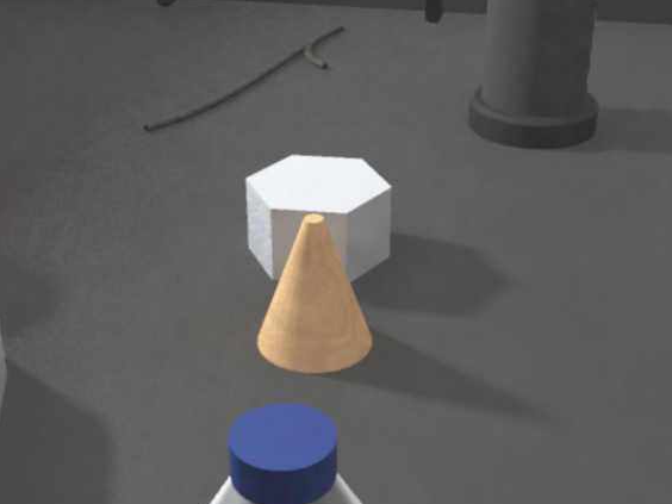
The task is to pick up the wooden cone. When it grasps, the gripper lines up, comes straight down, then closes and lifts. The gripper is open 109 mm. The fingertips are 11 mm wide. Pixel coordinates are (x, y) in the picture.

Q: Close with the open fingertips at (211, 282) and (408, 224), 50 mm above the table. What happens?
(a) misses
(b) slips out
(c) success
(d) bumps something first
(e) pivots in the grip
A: c
